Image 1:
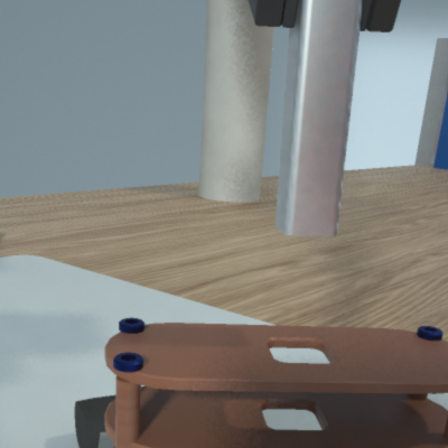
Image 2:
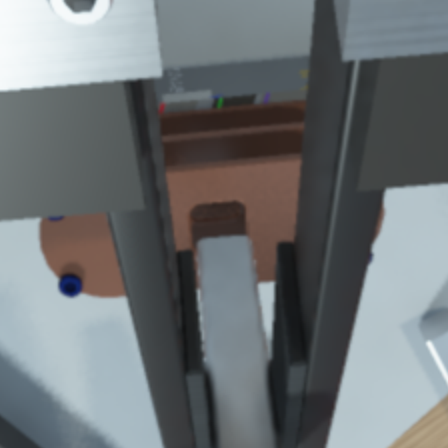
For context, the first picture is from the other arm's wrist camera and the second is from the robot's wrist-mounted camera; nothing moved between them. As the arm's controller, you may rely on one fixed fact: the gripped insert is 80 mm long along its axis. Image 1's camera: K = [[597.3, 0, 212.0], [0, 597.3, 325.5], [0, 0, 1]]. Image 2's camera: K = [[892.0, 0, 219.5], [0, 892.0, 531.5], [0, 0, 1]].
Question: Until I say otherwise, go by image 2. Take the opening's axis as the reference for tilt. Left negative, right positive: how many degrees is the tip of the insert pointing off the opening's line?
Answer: 2°
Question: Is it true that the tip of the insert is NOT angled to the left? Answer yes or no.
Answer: yes
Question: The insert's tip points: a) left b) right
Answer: b
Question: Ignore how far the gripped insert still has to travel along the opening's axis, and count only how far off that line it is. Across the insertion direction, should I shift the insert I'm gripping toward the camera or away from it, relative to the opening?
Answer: I should shift it away from the camera.
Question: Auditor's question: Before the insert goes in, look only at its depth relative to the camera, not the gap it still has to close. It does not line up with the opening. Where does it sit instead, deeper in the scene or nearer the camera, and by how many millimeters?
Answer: Nearer the camera, 6.5 mm
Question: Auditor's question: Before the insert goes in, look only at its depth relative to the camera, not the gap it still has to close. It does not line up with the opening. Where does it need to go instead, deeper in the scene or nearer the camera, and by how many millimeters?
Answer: Deeper in the scene, 6.5 mm
